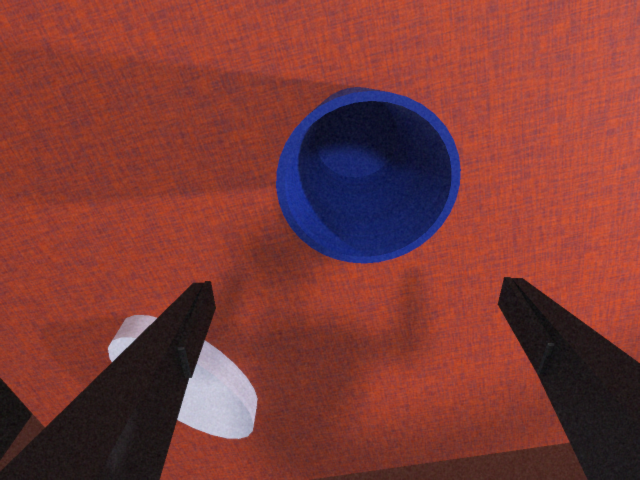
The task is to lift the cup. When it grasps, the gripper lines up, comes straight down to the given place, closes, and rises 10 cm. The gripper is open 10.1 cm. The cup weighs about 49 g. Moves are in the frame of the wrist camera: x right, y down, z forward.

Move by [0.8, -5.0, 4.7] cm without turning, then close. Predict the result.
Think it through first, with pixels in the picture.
Open fingertips: [256, 174] and [473, 170]
Their height above the table: 4.2 cm
Way in: clear.
The fingers overlap it by 2.8 cm from their tips.
Width at the pads: 7.1 cm
Once gripped, the pads press on it head-on.
Weight: about 49 g
Center of mass: [360, 155], 0.5 cm horizontally from the middle of where it's gripped
The pads can hold that.
Answer: It's held firmly, and lifts cleanly.
